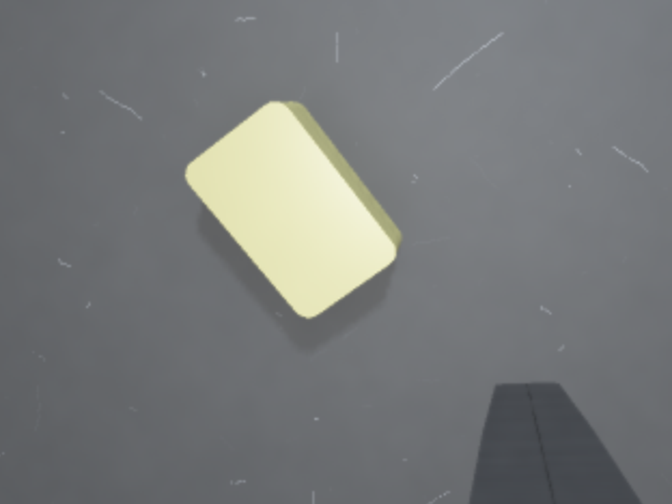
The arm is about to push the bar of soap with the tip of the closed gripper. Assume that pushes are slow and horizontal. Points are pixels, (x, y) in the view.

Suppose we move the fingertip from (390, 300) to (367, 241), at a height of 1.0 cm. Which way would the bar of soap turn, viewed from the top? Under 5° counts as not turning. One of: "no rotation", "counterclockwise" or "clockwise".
counterclockwise
